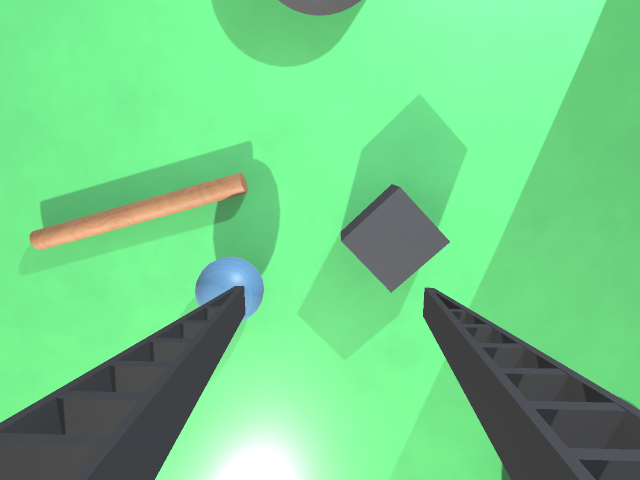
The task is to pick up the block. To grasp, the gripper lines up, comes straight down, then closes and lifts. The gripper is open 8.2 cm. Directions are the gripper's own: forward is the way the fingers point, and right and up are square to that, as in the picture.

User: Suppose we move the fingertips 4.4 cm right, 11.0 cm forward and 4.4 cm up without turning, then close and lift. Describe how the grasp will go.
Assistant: A finger catches its edge, and pushes it aside.
